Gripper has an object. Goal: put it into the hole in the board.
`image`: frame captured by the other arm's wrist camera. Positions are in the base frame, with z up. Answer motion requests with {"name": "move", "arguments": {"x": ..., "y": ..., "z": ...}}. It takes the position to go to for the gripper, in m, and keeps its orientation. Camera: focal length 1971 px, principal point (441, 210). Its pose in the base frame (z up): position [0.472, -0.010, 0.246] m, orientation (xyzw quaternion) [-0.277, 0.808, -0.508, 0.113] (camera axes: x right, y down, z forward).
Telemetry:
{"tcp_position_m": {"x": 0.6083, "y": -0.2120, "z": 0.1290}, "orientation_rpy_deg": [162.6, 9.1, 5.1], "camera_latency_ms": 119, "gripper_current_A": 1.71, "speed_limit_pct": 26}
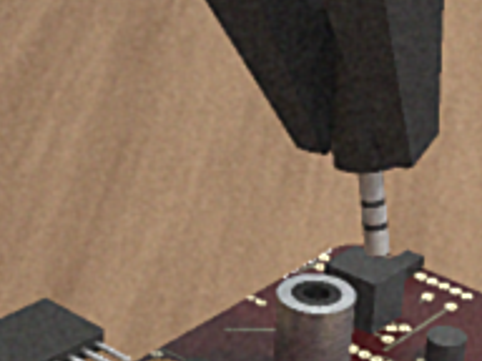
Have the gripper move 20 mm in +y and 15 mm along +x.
{"name": "move", "arguments": {"x": 0.6233, "y": -0.1920, "z": 0.1290}}
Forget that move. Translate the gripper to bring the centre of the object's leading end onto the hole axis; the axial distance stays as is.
{"name": "move", "arguments": {"x": 0.6150, "y": -0.2075, "z": 0.1290}}
